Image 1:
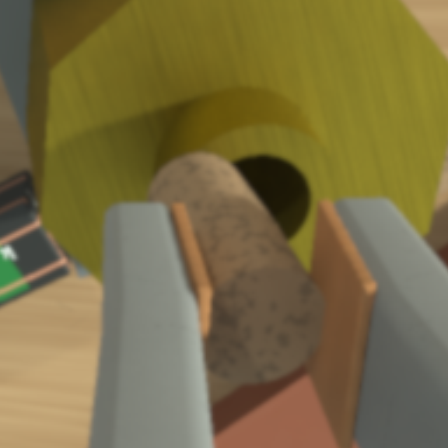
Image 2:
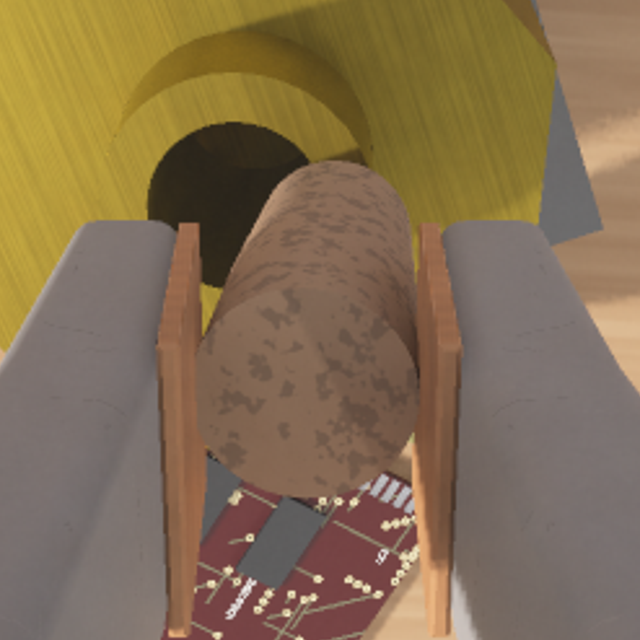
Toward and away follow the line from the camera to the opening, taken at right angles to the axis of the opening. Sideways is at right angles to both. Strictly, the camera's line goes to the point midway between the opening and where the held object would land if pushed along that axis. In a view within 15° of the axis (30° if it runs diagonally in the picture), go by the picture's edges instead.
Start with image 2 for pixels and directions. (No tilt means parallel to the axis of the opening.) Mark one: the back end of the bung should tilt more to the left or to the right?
right
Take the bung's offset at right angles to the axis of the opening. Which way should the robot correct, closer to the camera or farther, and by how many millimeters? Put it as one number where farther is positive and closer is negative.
-1.1 mm
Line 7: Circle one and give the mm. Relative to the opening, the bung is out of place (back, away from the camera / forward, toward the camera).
Back, away from the camera, 1.1 mm
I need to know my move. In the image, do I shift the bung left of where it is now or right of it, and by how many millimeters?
Left of it, 8.4 mm
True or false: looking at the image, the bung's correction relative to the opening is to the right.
False
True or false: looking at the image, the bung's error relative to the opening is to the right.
True
